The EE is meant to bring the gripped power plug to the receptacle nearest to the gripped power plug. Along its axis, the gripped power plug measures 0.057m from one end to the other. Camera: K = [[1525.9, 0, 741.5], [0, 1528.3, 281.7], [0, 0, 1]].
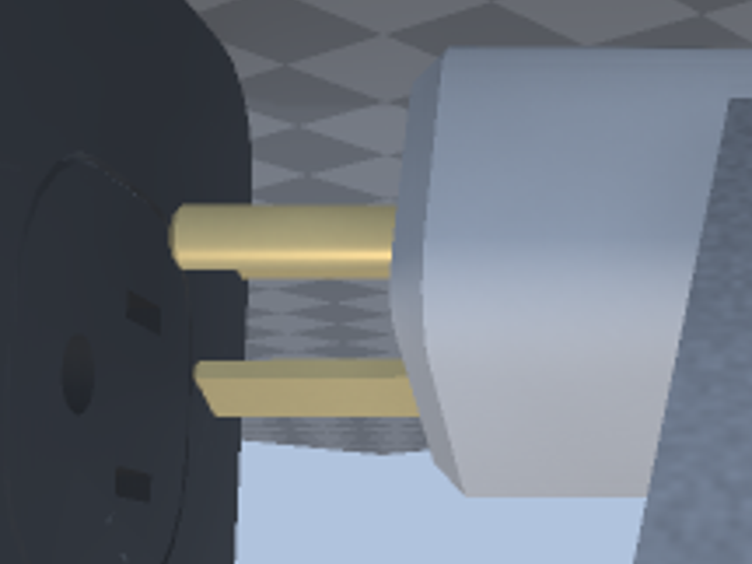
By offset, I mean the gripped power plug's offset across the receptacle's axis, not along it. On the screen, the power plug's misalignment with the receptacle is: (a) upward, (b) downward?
(a) upward

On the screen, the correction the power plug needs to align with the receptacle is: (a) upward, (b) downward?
(b) downward

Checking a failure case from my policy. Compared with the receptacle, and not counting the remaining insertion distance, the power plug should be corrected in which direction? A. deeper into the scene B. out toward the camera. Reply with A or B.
B

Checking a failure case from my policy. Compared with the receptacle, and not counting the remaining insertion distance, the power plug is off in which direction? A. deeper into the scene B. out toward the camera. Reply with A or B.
A

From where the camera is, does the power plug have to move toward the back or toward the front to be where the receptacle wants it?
front
